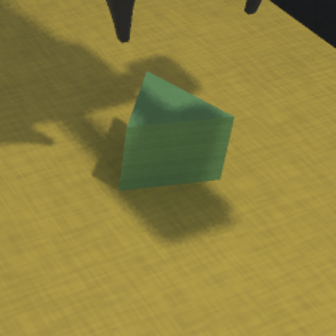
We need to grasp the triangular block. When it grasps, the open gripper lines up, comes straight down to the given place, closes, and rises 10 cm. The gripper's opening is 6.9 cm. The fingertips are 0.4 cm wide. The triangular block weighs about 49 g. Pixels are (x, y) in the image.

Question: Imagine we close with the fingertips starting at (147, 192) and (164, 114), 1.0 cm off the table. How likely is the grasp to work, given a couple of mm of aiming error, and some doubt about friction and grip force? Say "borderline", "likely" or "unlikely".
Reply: borderline
